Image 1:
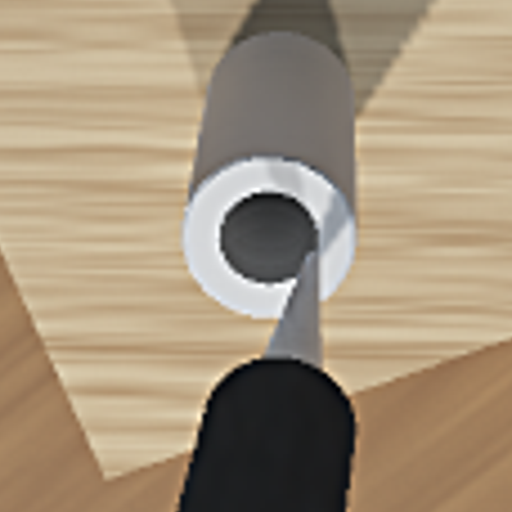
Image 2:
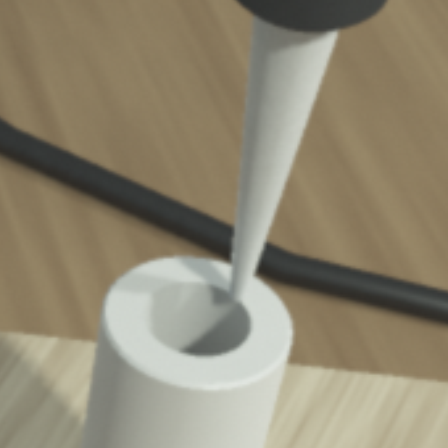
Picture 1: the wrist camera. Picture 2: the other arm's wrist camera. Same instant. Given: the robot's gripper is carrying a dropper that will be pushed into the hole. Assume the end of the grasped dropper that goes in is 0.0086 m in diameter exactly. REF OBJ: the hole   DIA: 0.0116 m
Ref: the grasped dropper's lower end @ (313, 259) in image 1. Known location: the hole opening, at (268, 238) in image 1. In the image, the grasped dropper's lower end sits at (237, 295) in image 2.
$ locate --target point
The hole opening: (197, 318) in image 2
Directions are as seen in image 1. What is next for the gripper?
Tilt the dropper's back end 4° to the right, pivoting on its tip. Shift the dropper 5 mm to the left and 2 mm nearer to the camera. Then push it straight in.

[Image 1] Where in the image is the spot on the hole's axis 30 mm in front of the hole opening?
(259, 353)

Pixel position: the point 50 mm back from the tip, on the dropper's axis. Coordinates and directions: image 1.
(269, 475)

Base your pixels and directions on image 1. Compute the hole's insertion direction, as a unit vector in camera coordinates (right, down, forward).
[0.00, -0.27, 0.96]

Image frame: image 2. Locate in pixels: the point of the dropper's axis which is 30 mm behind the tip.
(285, 70)

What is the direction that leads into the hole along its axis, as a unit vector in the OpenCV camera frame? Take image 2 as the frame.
[-0.07, 0.65, 0.76]

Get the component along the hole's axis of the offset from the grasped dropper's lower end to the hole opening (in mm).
0 mm

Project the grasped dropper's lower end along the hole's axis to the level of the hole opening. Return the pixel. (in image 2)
(236, 298)

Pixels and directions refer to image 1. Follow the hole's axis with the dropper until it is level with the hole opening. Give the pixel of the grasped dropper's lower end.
(313, 257)
